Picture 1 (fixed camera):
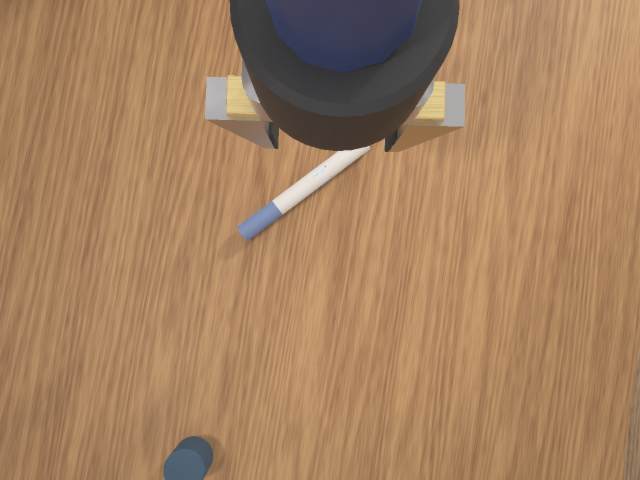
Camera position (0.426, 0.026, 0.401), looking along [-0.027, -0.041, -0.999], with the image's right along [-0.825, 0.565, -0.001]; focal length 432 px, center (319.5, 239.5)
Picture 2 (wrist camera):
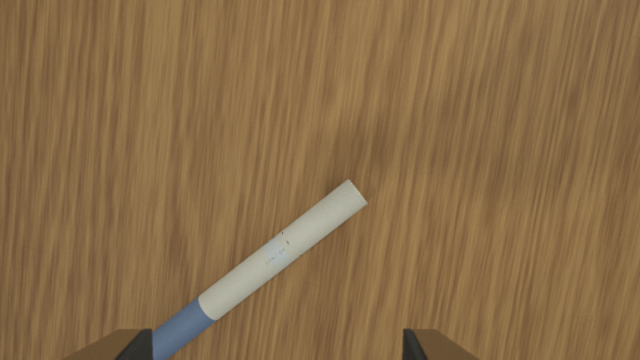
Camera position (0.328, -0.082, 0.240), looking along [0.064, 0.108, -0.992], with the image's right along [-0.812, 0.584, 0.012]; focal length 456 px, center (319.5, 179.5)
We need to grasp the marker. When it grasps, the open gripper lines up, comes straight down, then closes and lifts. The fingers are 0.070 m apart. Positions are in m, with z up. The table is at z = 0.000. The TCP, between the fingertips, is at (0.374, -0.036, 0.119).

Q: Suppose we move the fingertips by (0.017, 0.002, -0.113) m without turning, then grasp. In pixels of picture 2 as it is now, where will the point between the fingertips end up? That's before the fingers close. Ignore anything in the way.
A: (271, 266)

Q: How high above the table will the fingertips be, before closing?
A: 0.006 m

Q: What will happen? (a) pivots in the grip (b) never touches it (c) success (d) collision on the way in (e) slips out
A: c
